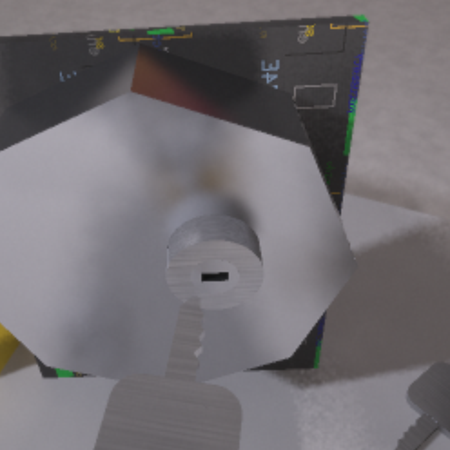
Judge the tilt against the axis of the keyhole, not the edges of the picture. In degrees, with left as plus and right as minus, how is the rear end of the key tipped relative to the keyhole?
+10°
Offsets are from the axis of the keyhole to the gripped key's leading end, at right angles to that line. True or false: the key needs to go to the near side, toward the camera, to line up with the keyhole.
False
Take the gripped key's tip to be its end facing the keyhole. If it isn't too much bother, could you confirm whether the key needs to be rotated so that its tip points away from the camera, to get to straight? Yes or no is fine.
Yes
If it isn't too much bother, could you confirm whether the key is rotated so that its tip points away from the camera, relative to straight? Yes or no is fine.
No
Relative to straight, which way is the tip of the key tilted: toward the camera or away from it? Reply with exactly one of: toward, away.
toward
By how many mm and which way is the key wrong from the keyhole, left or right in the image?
4.9 mm left
